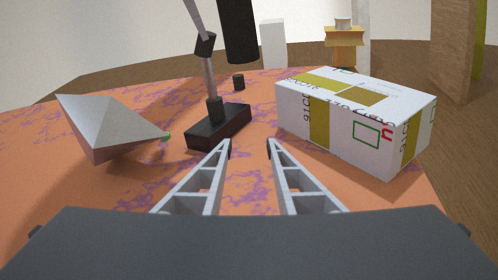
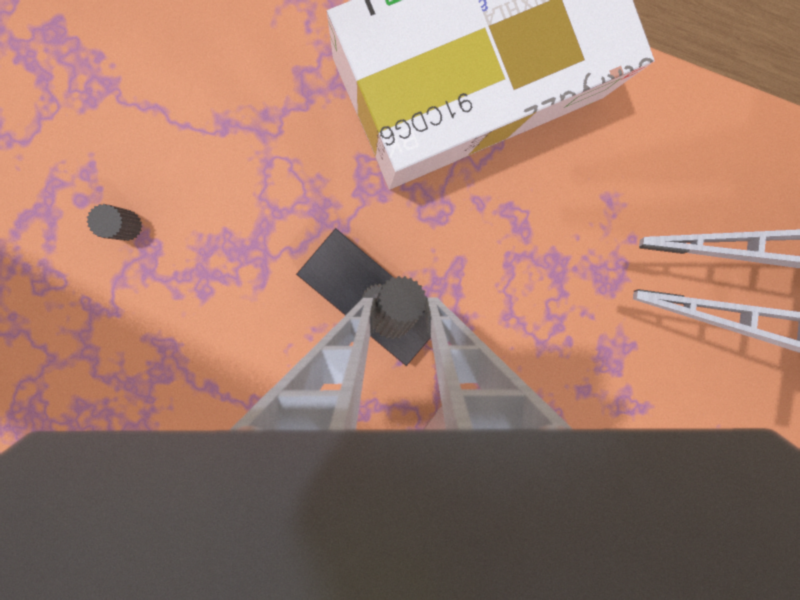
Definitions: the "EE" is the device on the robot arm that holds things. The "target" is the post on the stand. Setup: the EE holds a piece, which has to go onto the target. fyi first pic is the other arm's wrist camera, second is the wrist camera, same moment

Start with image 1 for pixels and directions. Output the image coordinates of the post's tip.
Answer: (205, 57)
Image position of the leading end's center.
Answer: (202, 54)
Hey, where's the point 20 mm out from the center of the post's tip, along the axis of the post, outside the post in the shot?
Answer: (201, 35)
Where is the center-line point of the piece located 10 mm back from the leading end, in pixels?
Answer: (205, 43)
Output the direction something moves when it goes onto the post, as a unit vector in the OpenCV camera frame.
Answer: [0.13, 0.86, 0.49]
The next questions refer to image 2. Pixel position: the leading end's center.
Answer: (391, 317)
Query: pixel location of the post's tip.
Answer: (383, 310)
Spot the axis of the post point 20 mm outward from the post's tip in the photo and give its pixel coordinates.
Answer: (386, 316)
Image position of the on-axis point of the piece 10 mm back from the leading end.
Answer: (397, 308)
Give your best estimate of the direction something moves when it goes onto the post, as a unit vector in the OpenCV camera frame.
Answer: [-0.08, -0.06, 0.99]
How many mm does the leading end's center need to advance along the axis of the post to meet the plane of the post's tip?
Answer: 3 mm
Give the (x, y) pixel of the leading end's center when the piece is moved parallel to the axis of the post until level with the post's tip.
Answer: (390, 316)
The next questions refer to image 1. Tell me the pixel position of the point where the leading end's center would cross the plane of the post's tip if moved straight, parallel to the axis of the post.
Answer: (203, 58)
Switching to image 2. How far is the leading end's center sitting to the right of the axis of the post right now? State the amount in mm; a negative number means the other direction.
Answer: 3
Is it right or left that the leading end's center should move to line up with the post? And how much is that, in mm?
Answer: 3 mm left
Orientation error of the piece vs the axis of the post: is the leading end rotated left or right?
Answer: left
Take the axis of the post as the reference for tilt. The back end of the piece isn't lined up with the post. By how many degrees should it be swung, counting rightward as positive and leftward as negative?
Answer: -7.6°
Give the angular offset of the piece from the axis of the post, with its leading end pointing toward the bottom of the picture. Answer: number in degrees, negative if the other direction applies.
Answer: 22.4
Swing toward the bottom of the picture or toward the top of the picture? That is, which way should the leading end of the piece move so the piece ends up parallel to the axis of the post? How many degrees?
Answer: 22.4° up
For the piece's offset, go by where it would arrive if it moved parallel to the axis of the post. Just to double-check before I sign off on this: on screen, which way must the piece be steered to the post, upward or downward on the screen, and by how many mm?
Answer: Upward, 2 mm
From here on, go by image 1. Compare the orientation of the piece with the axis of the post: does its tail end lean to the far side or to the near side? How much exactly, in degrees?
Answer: 8.6° to the near side
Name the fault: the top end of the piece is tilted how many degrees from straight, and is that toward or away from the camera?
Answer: 8.6 degrees toward the camera
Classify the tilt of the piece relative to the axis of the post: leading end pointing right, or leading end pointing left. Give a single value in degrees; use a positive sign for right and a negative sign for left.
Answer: -22.3
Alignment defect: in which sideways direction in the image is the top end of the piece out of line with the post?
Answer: Right
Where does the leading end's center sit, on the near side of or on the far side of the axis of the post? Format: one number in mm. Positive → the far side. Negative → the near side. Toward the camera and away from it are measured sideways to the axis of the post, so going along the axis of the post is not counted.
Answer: -3
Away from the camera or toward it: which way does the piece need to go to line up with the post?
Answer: away
